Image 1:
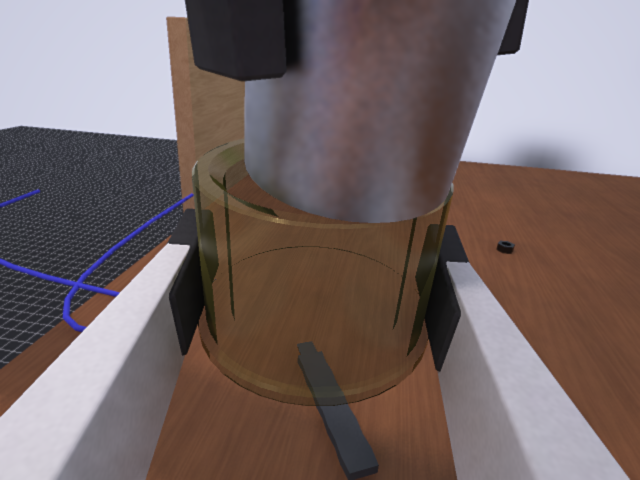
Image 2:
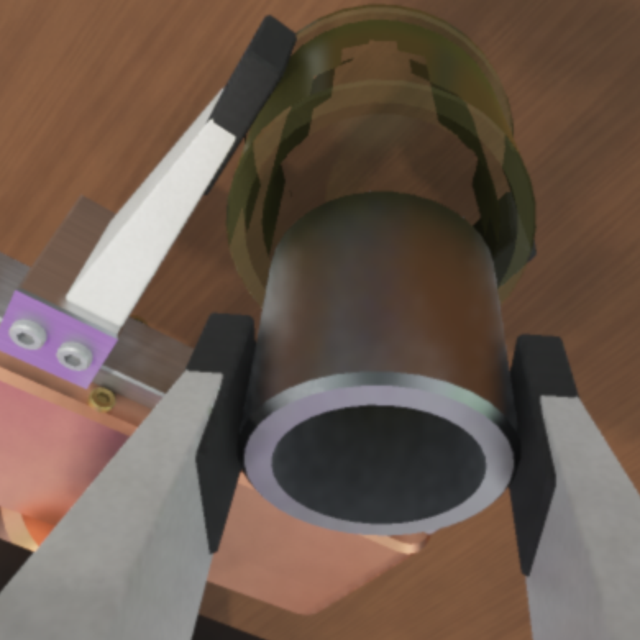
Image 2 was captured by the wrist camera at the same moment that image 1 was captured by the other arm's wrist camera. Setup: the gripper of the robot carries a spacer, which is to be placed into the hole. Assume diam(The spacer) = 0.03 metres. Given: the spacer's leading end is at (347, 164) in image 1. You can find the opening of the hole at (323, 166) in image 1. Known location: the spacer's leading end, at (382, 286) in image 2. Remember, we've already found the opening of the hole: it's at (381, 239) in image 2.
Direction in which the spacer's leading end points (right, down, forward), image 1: [-0.11, 0.79, 0.60]
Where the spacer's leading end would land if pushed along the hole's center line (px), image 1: (346, 178)
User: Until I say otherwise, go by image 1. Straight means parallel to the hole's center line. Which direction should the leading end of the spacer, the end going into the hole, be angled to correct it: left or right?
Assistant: right
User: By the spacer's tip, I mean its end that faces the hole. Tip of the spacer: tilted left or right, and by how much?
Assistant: Left by 4°
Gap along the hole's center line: 2.3 mm
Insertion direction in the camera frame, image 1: [-0.06, 0.87, 0.49]
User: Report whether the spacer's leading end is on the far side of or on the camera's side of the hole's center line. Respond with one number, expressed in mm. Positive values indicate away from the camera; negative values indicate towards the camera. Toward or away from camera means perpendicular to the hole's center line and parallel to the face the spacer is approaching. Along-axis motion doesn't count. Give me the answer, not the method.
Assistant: -4.5
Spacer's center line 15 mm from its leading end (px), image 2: (380, 370)
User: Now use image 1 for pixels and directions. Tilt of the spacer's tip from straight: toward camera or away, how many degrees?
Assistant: Away, 7°
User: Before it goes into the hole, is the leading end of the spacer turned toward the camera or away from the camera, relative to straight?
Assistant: away
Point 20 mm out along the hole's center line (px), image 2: (383, 331)
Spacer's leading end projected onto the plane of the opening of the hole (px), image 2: (382, 277)
